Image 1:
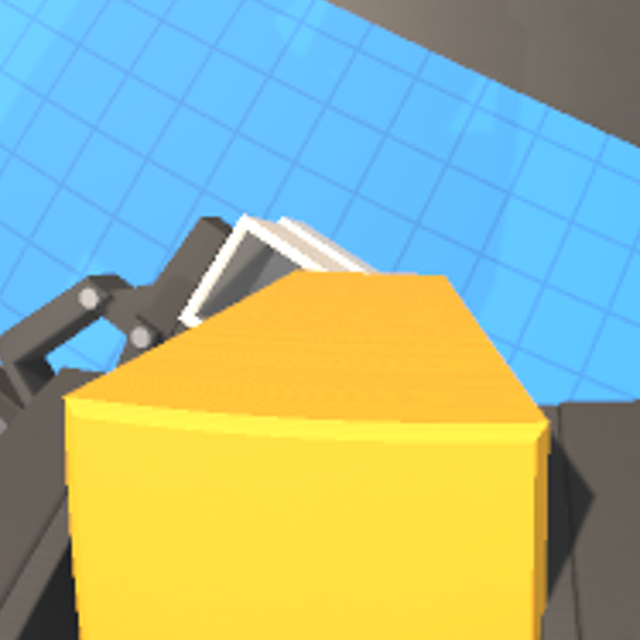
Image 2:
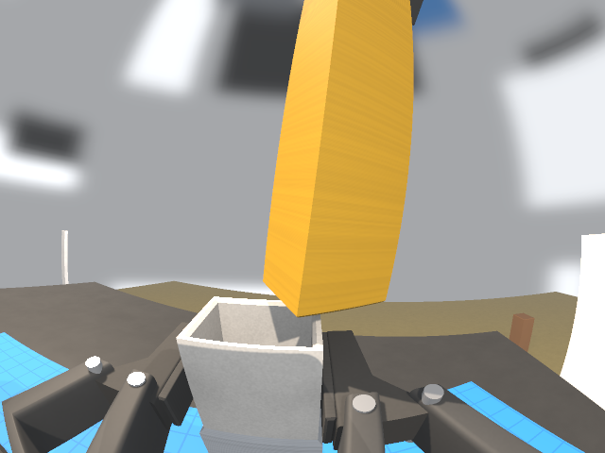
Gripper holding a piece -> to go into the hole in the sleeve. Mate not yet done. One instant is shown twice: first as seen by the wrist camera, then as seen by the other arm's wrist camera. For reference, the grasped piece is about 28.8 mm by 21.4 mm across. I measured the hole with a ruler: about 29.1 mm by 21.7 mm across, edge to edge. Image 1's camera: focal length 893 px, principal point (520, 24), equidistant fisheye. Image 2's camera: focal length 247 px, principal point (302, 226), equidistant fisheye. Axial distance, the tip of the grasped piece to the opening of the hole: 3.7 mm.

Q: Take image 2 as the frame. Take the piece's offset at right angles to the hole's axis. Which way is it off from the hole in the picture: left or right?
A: Right
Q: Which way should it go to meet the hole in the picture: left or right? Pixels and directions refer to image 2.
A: Left
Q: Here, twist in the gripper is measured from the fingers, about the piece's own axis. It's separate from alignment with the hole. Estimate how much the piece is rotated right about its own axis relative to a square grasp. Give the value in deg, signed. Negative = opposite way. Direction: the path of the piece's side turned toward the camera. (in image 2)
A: -0.2
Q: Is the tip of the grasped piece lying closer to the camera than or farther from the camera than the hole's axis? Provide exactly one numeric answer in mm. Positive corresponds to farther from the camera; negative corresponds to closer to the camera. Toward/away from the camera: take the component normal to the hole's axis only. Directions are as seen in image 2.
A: 7.4
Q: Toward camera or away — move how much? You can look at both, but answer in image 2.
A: 7.4 mm toward the camera.
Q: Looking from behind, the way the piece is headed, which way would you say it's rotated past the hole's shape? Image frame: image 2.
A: Counterclockwise.
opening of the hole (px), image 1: (276, 313)
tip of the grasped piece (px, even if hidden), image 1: (369, 326)
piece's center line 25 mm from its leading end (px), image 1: (364, 345)
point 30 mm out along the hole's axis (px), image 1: (234, 319)
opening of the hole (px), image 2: (256, 319)
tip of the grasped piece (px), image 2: (323, 295)
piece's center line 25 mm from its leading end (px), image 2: (337, 207)
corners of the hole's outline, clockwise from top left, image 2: (217, 299), (311, 303), (312, 344), (188, 334)
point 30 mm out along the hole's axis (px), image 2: (251, 202)
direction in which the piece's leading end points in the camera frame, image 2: [-0.13, 0.98, 0.13]
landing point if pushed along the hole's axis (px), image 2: (323, 306)
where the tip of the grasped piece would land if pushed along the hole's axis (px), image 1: (372, 325)
